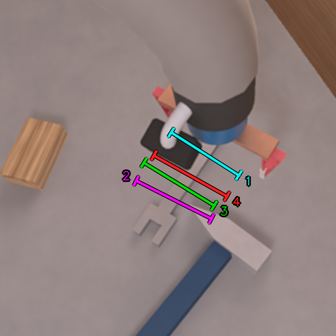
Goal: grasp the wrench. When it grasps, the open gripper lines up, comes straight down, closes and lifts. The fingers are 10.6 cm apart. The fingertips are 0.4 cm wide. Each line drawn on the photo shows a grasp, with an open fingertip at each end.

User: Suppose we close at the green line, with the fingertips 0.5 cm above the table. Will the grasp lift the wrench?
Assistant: Yes.
